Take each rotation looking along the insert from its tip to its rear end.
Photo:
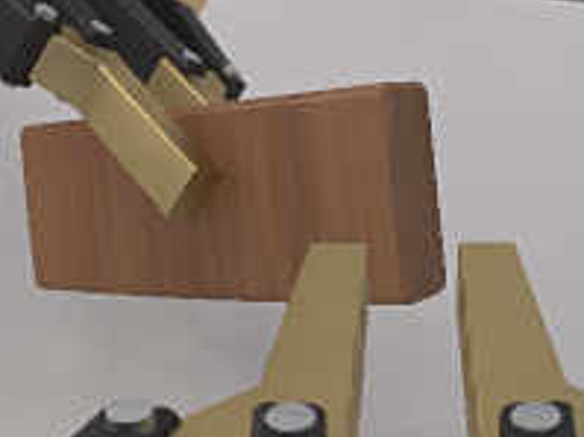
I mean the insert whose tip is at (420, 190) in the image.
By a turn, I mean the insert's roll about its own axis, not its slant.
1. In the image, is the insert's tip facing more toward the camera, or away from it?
Toward
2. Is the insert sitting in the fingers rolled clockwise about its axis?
No
